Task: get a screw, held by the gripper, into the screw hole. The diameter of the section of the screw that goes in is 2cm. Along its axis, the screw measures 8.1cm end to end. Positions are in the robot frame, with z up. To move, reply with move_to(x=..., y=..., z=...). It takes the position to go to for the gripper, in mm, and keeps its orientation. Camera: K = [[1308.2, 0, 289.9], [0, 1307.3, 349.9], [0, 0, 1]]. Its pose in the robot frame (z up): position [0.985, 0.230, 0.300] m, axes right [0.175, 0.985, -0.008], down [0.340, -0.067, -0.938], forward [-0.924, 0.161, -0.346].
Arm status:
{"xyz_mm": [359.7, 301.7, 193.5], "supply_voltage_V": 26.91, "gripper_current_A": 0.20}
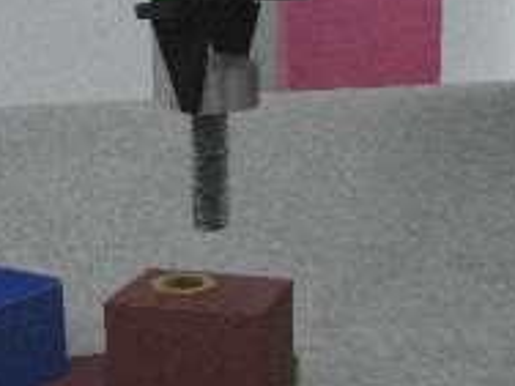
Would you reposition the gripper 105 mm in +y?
move_to(x=359.7, y=406.7, z=193.5)
